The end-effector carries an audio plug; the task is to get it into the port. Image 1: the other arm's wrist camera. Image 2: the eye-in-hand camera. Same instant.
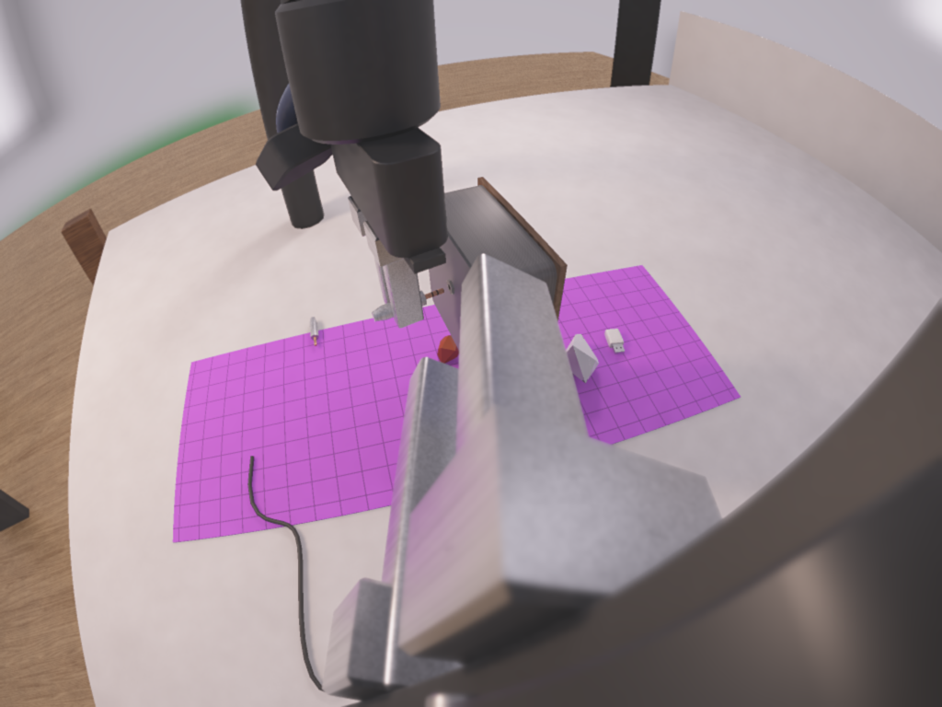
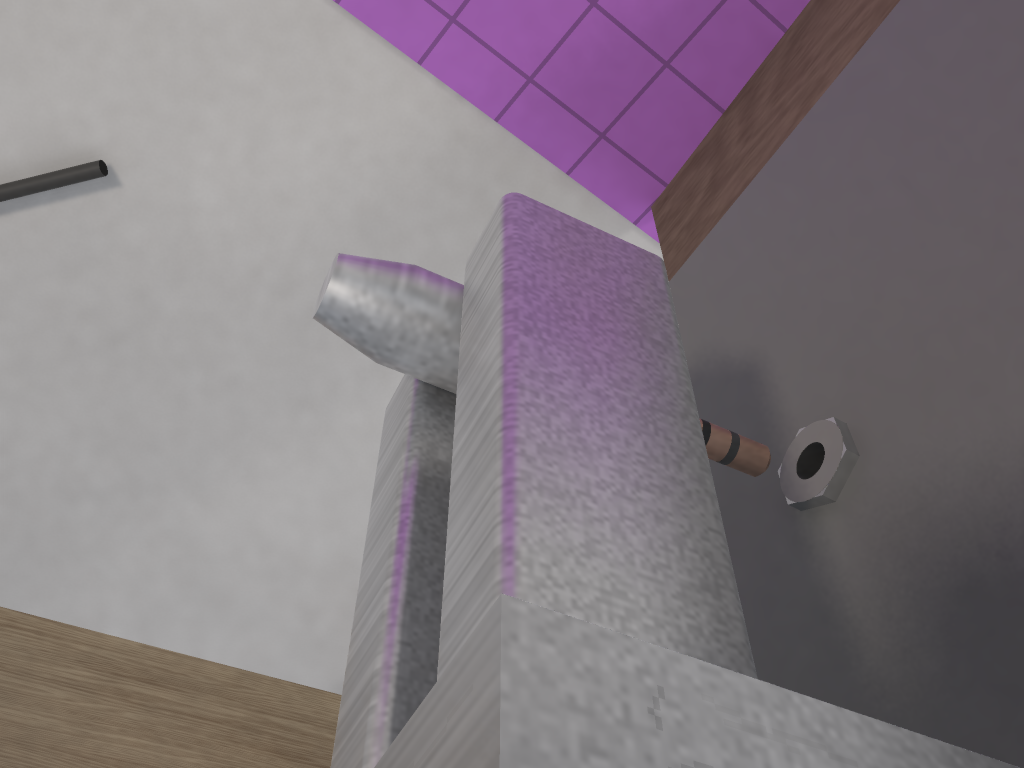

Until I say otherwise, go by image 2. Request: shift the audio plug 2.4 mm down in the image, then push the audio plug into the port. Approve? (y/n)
No. That move goes the wrong way. Tilt the audio plug's back end 4° up in the image and 3° closer to the camera, pivoting on its tip. Shift the audio plug 2.4 mm up in the image. Then slide it straight in.
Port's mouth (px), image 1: (449, 287)
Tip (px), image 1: (443, 290)
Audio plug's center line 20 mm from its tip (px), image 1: (415, 300)
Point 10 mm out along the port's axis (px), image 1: (435, 291)
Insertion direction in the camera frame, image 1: [0.92, -0.31, 0.23]
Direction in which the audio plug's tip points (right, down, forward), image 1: [0.89, -0.37, 0.28]
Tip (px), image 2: (763, 462)
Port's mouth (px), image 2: (810, 460)
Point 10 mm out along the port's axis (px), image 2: (736, 423)
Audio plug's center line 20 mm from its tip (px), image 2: (596, 395)
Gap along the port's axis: 4.8 mm
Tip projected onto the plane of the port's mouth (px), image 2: (798, 480)
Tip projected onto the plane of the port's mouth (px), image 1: (450, 288)
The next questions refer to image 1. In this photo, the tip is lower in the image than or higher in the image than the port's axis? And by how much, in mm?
0.8 mm lower
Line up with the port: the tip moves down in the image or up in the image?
Up
